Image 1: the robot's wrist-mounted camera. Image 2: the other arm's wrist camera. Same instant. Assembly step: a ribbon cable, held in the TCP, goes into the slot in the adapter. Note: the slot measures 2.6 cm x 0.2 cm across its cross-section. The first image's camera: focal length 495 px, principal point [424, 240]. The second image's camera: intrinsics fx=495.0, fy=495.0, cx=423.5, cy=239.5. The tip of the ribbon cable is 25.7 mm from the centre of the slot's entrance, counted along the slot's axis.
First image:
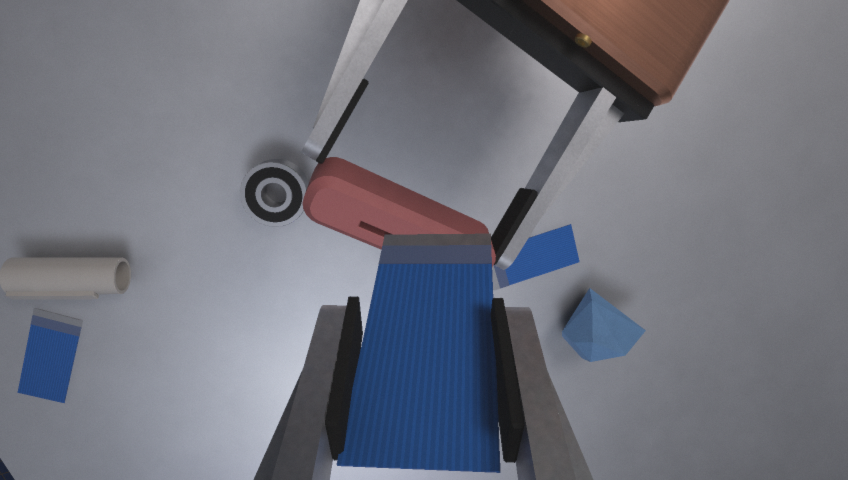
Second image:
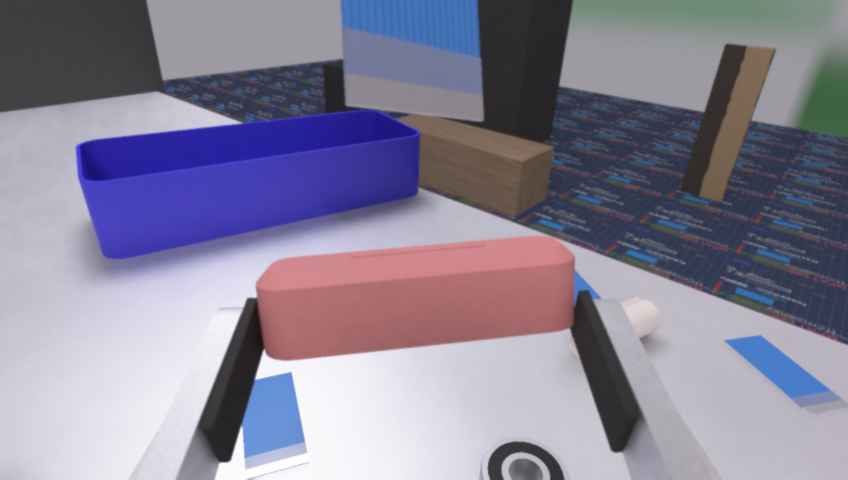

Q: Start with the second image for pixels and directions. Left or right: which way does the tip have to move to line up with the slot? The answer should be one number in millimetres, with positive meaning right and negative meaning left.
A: -2.0
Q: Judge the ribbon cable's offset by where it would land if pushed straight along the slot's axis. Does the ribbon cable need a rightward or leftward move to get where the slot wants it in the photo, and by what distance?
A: Leftward, 2.0 mm
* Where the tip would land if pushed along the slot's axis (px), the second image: [432, 280]
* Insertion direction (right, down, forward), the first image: [-0.04, -0.53, 0.85]
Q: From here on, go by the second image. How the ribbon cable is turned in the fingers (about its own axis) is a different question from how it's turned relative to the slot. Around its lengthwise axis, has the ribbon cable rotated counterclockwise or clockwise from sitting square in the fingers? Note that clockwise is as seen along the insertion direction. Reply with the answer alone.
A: Counterclockwise
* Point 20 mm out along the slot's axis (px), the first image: [399, 281]
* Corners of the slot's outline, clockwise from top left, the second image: [352, 255], [481, 243], [484, 246], [352, 257]
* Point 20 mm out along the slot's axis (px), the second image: [411, 148]
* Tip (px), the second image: [421, 113]
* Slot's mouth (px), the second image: [418, 250]
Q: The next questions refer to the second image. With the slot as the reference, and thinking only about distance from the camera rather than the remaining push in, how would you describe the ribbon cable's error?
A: Closer to the camera than the target
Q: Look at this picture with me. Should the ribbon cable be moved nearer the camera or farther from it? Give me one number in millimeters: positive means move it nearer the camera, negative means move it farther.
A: -19.7 mm
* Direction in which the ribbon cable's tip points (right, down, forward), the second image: [0.05, 1.00, 0.04]
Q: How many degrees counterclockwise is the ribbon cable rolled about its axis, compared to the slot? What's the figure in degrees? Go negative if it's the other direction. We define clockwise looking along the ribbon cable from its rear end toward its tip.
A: 32.1
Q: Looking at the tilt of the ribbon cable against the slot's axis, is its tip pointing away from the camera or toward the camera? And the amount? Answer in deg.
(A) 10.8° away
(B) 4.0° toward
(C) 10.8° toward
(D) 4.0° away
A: C
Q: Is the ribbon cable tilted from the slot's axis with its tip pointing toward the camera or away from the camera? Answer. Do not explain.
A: Toward
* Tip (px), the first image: [437, 235]
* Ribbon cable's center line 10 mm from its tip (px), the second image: [418, 45]
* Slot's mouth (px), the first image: [399, 241]
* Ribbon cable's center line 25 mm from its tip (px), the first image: [430, 317]
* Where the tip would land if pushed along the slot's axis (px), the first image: [431, 187]
